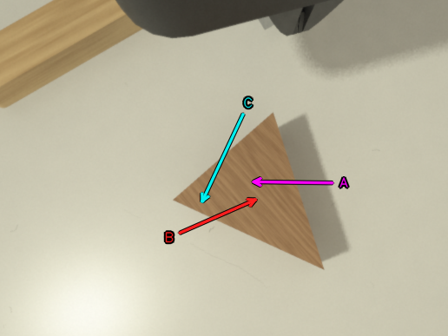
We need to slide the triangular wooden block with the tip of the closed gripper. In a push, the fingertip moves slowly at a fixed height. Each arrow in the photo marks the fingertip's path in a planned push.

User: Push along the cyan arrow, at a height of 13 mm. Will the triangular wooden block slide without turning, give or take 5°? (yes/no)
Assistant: no
